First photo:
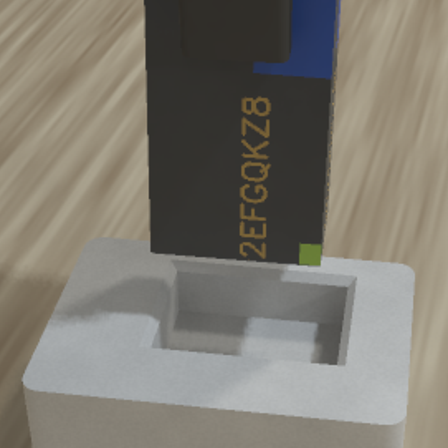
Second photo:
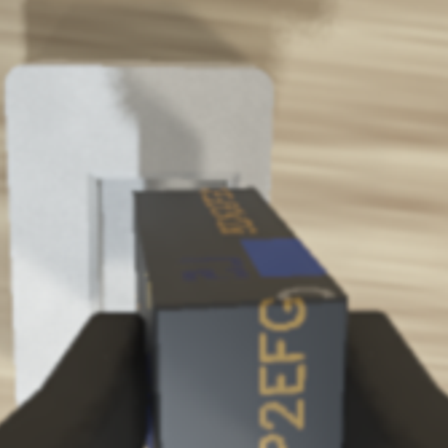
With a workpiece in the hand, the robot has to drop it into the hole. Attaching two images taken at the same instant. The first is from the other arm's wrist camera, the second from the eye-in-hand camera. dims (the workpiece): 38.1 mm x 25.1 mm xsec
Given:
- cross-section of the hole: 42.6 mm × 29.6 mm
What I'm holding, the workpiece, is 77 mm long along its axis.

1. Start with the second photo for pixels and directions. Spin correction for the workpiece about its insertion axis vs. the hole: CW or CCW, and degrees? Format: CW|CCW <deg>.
CW 2

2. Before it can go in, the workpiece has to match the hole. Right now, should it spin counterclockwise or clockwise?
clockwise

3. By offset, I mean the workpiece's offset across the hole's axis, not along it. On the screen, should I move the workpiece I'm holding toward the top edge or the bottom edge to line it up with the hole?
bottom

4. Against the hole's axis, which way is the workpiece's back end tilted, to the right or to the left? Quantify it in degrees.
Right, 5 degrees

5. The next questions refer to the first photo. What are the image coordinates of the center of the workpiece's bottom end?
(242, 233)

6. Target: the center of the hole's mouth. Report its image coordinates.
(253, 309)

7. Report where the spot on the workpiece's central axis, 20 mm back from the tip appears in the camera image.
(244, 156)

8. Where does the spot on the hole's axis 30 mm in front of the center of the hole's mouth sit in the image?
(253, 203)

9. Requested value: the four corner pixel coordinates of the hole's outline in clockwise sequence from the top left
(176, 264), (348, 280), (337, 359), (150, 341)

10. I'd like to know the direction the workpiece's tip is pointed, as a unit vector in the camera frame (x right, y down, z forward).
[-0.05, 0.87, 0.50]

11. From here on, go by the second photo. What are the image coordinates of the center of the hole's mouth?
(163, 273)

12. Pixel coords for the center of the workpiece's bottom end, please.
(195, 278)

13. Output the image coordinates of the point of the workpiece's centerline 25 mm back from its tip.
(208, 315)

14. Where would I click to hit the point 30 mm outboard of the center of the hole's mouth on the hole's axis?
(159, 314)

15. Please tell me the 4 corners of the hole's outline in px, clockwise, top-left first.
(96, 179), (230, 181), (226, 362), (98, 361)

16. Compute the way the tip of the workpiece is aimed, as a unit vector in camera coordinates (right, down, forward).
[-0.12, -0.25, 0.96]

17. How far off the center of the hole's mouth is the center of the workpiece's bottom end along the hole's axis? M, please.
0.0165 m

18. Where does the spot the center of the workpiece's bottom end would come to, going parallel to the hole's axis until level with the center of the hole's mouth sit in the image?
(194, 258)

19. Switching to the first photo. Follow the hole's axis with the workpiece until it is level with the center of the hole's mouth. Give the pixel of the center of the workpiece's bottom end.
(242, 290)

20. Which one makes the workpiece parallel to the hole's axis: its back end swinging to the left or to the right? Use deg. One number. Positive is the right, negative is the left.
-1

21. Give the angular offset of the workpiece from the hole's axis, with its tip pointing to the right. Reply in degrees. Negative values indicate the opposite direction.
-1
